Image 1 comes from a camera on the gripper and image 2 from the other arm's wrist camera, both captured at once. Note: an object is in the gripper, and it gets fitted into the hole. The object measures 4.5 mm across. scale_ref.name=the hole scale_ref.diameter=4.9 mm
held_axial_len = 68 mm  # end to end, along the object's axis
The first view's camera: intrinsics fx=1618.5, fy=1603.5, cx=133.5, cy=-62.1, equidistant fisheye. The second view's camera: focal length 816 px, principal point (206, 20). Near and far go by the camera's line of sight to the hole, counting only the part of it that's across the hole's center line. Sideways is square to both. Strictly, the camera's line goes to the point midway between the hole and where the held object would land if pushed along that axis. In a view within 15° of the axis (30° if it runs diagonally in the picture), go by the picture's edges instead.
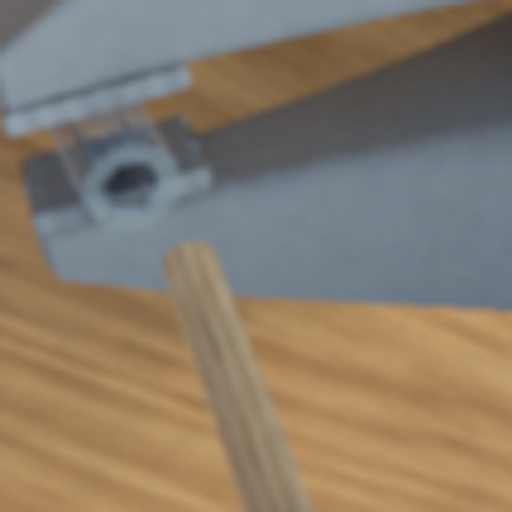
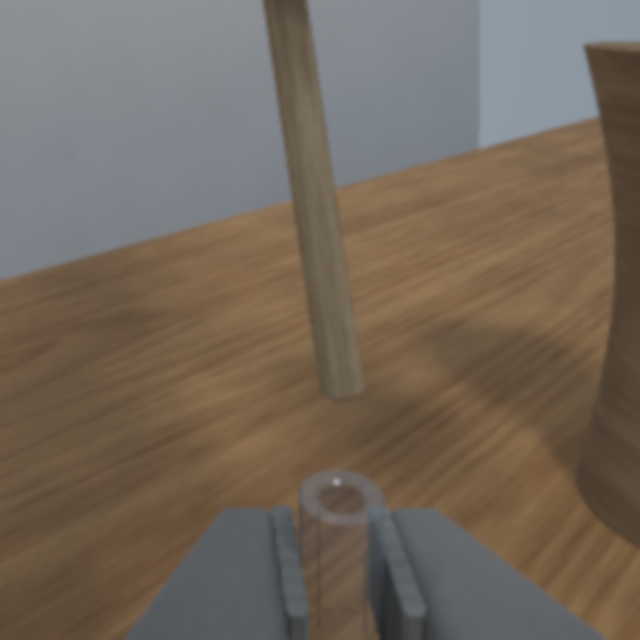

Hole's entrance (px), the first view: (131, 188)
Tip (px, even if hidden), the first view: (186, 257)
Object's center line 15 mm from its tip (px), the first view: (233, 388)
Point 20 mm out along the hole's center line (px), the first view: (198, 317)
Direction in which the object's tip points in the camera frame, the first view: [-0.21, -0.51, 0.84]
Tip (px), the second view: (342, 393)
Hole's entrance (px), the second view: (341, 496)
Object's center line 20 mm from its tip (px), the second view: (313, 197)
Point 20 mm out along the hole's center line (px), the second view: (342, 309)
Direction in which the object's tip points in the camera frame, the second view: [0.15, 0.99, -0.01]
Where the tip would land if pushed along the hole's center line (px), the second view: (342, 505)
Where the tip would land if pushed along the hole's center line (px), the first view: (147, 184)
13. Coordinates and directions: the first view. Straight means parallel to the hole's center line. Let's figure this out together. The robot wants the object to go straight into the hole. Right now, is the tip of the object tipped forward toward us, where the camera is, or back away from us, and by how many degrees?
Forward toward us, 7 degrees.
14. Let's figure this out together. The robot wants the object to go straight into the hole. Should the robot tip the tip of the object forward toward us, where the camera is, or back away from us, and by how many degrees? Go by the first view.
Back away from us, 7 degrees.
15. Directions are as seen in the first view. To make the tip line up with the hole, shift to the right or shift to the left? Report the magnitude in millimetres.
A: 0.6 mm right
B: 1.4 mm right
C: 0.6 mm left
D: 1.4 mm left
D
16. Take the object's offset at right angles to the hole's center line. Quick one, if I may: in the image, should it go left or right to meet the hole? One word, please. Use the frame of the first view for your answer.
left
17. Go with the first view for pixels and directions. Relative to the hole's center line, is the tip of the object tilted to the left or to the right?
Right
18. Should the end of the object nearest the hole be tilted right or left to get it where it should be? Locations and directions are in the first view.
left
